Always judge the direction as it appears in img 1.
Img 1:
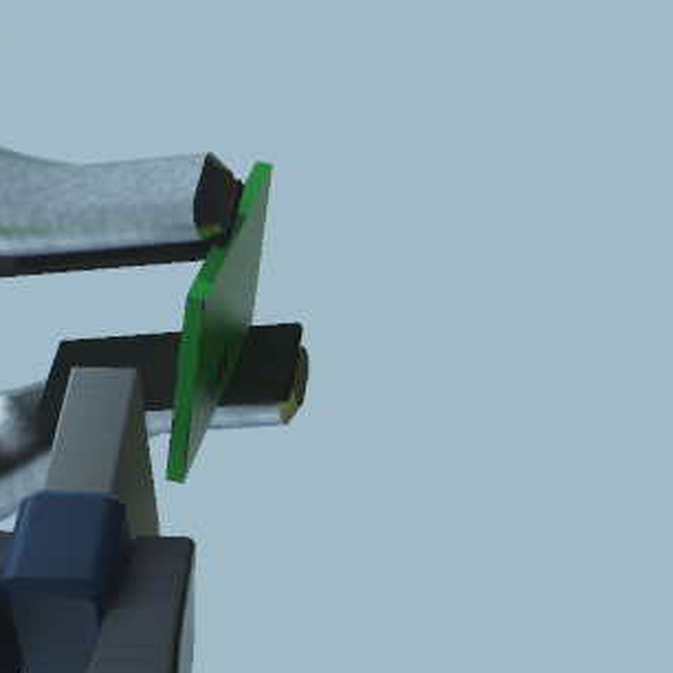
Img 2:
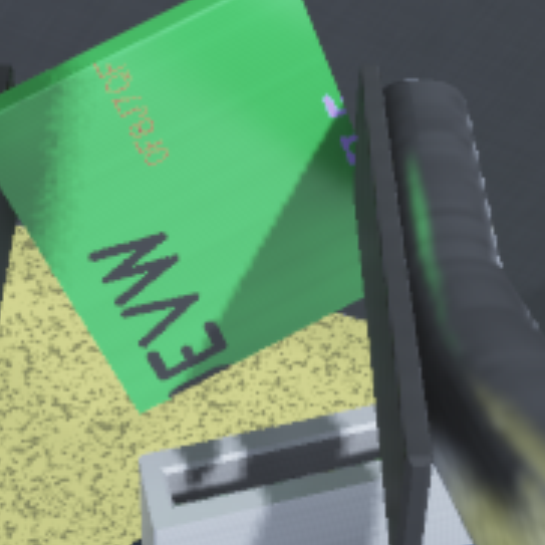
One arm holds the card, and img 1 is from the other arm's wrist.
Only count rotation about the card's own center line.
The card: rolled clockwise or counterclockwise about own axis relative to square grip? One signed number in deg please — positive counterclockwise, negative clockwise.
-19

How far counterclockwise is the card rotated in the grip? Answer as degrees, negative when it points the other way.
-19
